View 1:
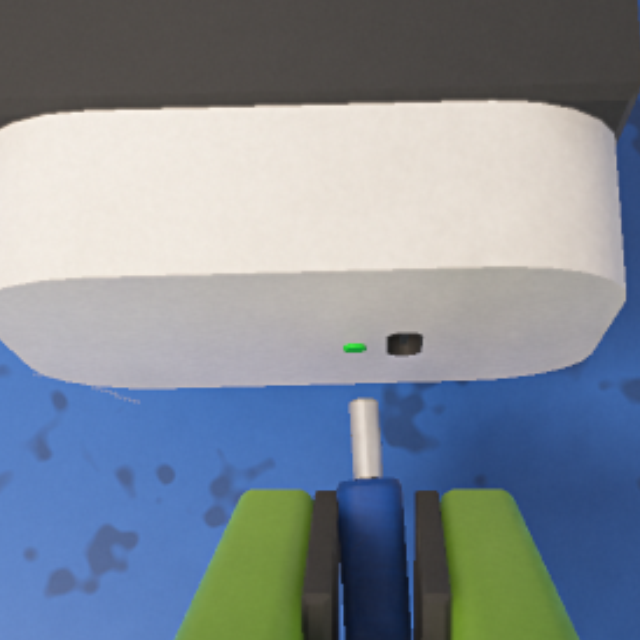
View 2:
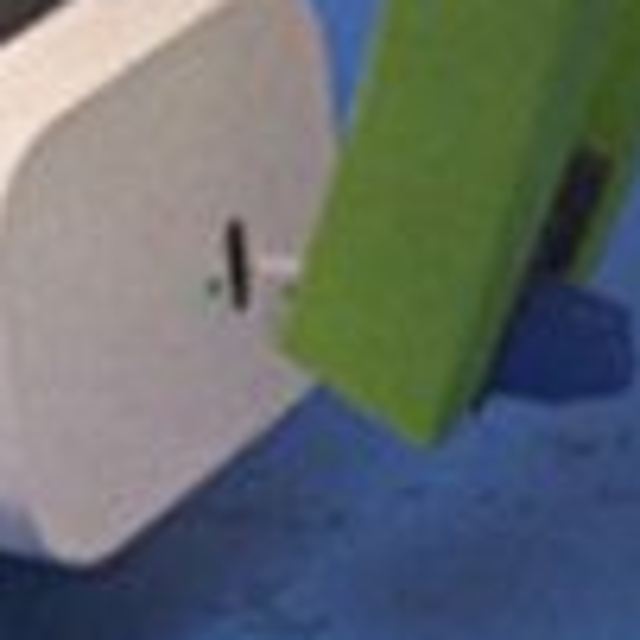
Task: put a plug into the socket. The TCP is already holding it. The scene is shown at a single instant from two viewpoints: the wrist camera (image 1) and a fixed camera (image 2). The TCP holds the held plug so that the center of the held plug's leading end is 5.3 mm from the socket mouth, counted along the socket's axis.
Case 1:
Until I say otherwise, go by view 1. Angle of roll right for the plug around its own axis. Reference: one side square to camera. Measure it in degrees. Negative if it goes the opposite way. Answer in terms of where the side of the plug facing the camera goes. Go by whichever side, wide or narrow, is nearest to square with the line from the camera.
0.2
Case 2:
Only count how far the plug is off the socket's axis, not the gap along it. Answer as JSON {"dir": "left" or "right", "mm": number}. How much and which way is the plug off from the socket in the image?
{"dir": "left", "mm": 3.7}
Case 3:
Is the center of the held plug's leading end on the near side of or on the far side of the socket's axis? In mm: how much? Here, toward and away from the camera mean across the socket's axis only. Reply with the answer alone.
far side, 0.7 mm
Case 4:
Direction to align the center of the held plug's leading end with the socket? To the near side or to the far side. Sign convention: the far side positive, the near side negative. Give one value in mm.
-0.7
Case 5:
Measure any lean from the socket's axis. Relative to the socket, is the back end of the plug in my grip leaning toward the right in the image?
Yes
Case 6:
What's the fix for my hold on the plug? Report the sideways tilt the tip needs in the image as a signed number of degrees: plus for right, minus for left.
2.1°
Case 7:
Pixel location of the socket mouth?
[404, 344]
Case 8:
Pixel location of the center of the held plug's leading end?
[363, 406]
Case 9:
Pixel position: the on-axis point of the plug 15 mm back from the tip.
[374, 581]
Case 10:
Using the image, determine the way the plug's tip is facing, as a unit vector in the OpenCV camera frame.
[-0.06, -0.96, 0.26]
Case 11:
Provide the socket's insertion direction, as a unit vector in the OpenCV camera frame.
[-0.03, -0.97, 0.26]
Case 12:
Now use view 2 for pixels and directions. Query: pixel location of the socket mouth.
[237, 265]
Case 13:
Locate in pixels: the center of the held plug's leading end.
[267, 299]
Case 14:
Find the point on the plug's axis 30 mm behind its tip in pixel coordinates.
[578, 344]
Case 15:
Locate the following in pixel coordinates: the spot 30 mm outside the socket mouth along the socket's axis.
[537, 314]
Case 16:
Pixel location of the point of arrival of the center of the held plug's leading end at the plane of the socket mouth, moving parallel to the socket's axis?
[216, 290]
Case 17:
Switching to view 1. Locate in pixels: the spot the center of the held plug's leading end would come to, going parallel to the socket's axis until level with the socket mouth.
[362, 347]
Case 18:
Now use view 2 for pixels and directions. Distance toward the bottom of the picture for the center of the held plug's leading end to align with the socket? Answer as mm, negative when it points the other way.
-2.5
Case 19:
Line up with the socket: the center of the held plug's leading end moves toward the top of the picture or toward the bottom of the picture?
up
